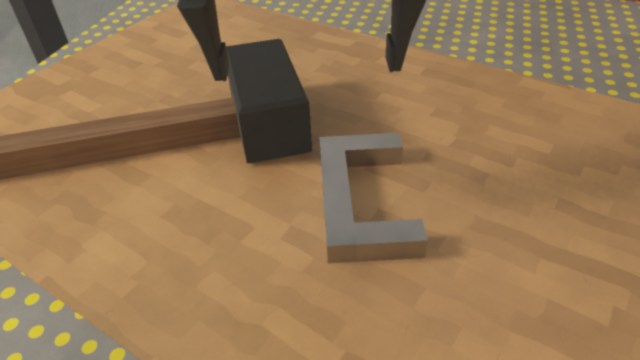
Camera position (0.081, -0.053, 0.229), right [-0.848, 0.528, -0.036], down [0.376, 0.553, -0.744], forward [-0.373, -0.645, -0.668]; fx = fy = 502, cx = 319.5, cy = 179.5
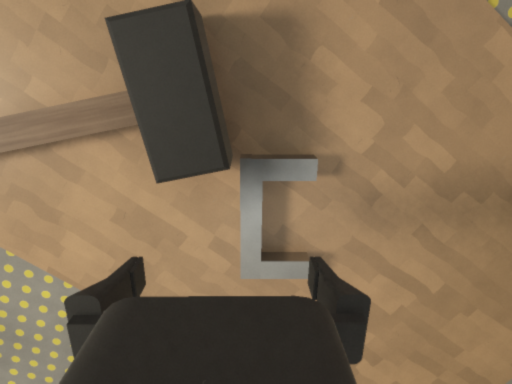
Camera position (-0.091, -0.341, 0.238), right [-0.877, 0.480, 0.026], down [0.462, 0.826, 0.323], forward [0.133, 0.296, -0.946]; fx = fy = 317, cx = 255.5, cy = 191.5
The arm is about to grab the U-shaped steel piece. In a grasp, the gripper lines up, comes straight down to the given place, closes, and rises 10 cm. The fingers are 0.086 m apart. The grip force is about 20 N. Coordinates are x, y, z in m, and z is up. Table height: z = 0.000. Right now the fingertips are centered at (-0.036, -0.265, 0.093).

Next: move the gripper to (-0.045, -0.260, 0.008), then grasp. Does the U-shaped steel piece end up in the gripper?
Yes
